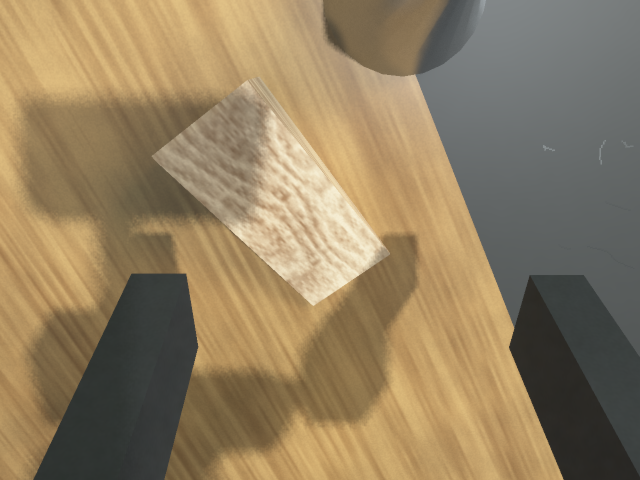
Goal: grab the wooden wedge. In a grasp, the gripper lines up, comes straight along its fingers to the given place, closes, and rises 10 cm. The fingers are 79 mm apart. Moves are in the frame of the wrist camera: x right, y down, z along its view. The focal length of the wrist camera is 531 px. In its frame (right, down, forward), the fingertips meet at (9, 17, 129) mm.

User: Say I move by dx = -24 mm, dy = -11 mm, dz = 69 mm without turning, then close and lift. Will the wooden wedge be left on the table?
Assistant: Yes
